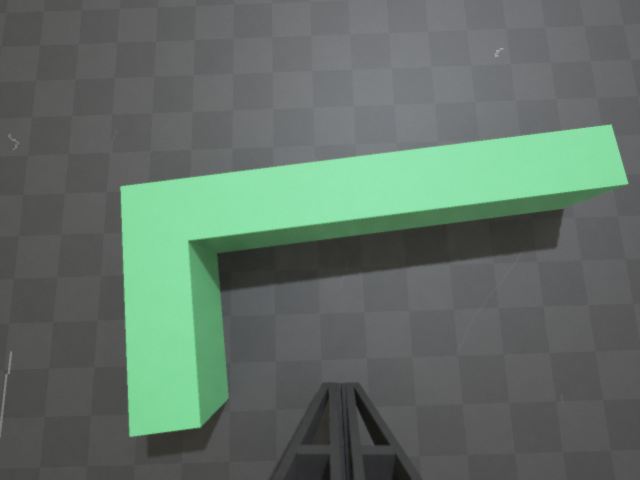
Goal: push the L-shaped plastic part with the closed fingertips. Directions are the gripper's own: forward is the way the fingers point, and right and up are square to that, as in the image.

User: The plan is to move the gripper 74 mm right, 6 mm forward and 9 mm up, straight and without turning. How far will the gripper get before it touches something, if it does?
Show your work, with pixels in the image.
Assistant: Path of the gripper's tip: [340, 388] to [597, 350]
Height above the table: 8 mm to 8 mm
Nothing is in the way.
Answer: All the way

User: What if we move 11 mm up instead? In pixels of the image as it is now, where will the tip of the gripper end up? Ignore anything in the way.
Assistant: [341, 357]

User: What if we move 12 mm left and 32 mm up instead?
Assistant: [296, 292]

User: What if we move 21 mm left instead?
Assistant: [266, 388]

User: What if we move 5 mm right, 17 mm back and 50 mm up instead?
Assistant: [374, 253]
